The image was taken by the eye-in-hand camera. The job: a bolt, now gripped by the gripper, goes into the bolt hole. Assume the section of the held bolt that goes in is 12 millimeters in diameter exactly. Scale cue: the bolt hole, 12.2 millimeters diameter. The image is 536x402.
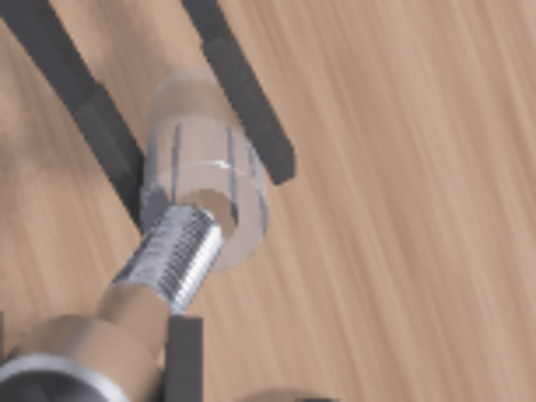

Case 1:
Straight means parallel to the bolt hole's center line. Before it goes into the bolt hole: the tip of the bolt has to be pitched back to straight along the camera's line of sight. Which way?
Toward the lens

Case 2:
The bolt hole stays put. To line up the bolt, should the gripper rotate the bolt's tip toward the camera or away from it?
Rotate the tip 3° toward the camera.

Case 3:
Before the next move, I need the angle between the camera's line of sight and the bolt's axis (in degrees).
30 degrees

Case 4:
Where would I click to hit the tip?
(189, 234)

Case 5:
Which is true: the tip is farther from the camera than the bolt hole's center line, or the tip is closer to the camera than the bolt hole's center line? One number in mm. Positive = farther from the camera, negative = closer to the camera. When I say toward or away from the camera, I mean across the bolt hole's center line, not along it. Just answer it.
-4.7

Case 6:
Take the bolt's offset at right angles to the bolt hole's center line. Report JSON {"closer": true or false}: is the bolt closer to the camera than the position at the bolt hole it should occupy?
{"closer": true}

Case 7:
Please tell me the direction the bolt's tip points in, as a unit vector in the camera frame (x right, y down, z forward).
[0.34, -0.53, 0.78]

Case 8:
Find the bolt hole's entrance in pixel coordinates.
(204, 219)

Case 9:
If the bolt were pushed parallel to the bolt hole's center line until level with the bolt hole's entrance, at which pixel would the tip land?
(189, 196)

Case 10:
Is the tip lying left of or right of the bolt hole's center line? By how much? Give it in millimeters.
left, 2.6 mm

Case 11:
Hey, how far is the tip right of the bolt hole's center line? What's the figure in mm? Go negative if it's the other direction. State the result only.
-2.6

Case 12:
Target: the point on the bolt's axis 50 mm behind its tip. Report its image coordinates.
(86, 392)

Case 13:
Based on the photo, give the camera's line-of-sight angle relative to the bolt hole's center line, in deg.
28 degrees

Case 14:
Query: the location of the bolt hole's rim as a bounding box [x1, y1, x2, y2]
[170, 189, 238, 248]

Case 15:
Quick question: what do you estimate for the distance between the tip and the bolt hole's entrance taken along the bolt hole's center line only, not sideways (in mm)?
13.9 mm

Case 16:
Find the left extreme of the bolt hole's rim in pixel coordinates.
(170, 219)
